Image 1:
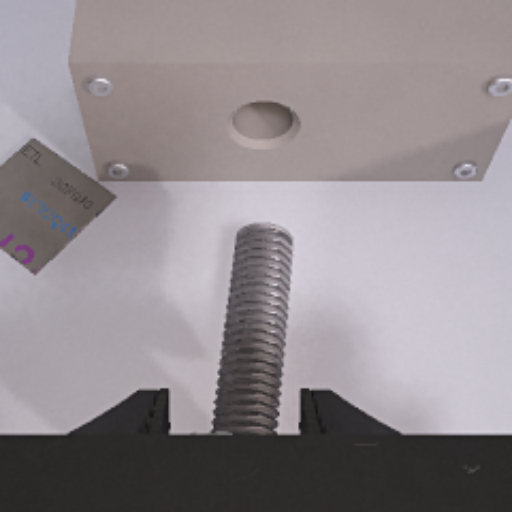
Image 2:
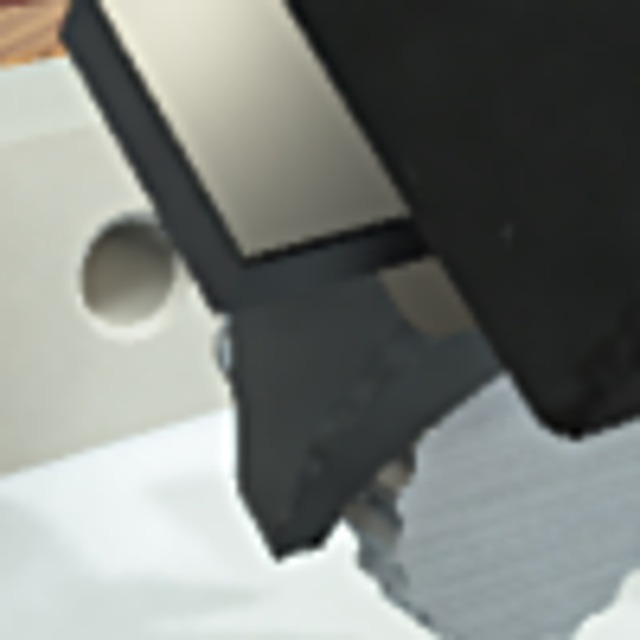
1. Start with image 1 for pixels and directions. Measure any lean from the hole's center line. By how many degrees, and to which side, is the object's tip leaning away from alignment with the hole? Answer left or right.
6 degrees, right

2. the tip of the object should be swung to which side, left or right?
left

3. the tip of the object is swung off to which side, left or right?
right
